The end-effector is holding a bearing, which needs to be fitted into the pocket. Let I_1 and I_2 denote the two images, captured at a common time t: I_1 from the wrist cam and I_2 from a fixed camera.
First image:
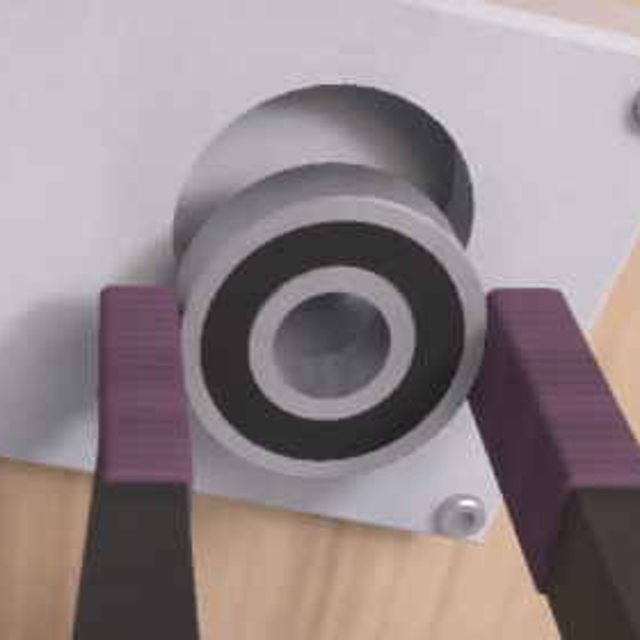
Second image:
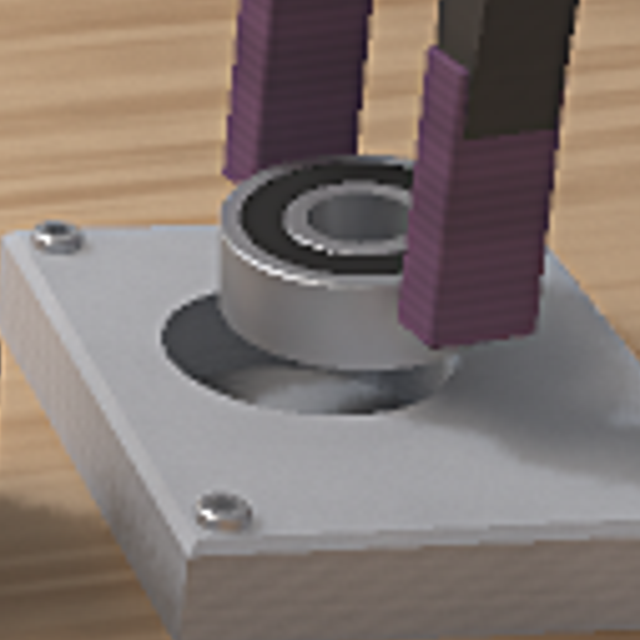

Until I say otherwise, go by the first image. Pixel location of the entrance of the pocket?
(321, 229)
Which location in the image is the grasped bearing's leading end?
(318, 305)
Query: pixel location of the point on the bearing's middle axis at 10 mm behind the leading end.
(330, 342)
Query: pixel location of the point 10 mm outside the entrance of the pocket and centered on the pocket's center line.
(332, 271)
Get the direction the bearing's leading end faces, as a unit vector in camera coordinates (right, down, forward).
[0.04, -0.54, 0.84]
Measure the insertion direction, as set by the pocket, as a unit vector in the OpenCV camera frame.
[0.03, -0.63, 0.78]
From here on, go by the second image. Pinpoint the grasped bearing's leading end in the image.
(360, 300)
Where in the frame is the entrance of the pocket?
(305, 349)
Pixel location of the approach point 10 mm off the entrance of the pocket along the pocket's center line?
(313, 274)
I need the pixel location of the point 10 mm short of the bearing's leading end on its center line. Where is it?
(361, 226)
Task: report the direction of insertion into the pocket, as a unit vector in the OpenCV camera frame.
[-0.05, 0.94, 0.34]
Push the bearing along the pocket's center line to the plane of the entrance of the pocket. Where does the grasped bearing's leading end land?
(356, 343)
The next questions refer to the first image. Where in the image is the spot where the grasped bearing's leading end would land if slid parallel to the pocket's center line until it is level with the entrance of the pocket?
(312, 281)
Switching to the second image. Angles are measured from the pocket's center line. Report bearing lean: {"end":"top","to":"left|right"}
{"end":"top","to":"left"}
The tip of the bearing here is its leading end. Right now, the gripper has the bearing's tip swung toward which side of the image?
Right
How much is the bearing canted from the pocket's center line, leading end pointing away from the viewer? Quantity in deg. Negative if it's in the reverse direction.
4
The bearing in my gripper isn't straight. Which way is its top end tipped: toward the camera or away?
Toward the camera.
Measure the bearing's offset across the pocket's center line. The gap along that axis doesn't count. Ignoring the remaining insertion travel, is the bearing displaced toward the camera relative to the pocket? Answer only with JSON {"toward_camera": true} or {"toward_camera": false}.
{"toward_camera": false}
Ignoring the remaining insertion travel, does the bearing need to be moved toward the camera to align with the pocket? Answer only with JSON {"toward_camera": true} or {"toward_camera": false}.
{"toward_camera": true}
